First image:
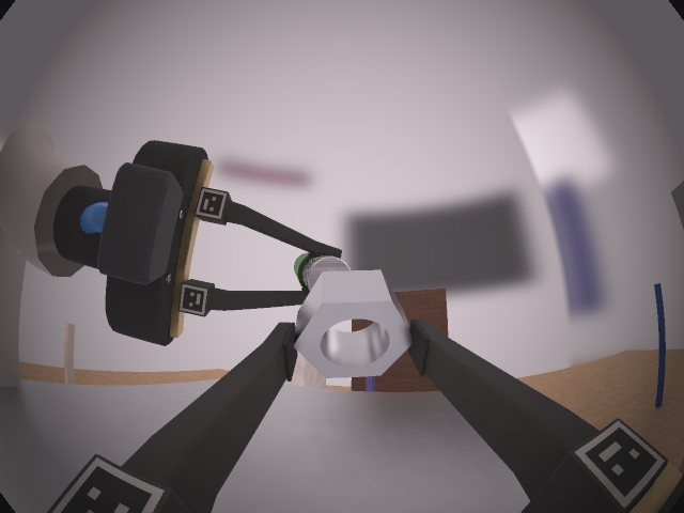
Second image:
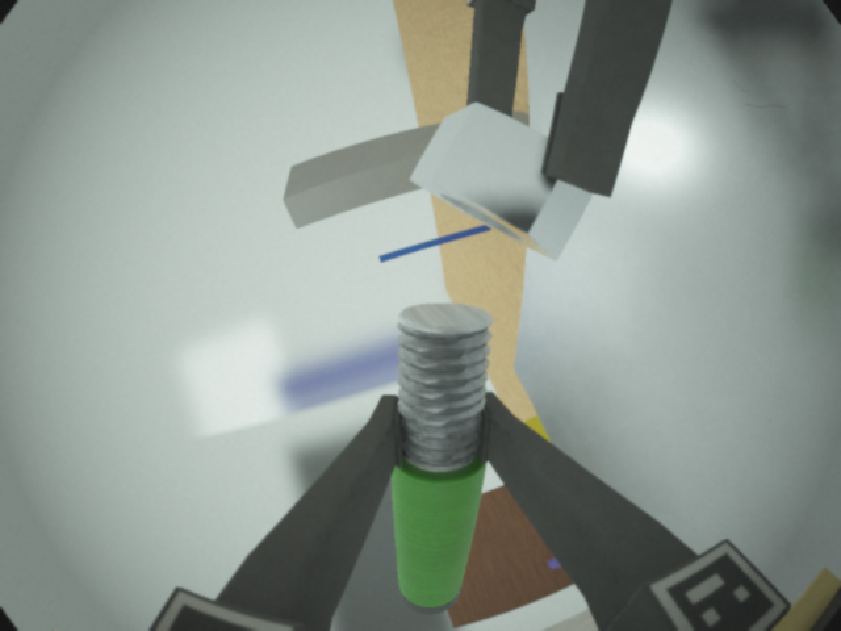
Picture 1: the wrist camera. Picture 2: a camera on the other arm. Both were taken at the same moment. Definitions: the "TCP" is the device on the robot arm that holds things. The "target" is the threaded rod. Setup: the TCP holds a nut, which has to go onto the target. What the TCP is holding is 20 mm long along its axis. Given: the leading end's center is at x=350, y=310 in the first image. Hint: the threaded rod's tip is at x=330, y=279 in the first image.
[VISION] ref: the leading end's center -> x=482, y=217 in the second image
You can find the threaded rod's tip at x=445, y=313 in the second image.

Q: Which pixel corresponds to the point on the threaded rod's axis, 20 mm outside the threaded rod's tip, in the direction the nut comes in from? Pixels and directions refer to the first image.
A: x=338, y=284
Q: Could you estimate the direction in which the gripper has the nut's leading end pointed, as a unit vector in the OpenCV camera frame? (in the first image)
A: [-0.05, -0.44, 0.90]
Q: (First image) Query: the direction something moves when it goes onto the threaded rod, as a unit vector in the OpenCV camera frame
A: [-0.21, 0.00, 0.98]
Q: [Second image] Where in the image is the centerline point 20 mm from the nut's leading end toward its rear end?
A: x=518, y=153
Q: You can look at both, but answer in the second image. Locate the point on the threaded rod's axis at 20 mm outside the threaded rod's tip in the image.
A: x=447, y=230
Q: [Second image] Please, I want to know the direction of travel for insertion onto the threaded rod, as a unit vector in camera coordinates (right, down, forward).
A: [-0.01, 0.96, 0.27]
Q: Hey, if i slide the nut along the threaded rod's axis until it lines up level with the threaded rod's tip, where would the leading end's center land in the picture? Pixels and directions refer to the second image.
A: x=478, y=306
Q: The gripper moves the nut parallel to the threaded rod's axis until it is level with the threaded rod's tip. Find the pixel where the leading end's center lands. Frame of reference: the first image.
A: x=339, y=300
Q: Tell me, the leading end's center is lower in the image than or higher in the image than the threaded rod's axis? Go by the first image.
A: Lower
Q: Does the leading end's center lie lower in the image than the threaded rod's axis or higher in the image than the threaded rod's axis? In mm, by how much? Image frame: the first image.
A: Lower, 10.7 mm
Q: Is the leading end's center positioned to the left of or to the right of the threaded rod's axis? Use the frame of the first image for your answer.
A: Right
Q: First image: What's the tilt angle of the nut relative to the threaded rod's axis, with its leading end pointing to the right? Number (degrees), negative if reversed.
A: +8
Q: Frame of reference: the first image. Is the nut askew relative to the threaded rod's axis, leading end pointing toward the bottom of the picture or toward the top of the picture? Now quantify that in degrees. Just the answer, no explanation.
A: Up, 26°
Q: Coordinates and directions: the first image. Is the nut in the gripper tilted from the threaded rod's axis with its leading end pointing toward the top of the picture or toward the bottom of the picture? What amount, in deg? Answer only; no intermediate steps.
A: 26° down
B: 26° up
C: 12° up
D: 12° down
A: B
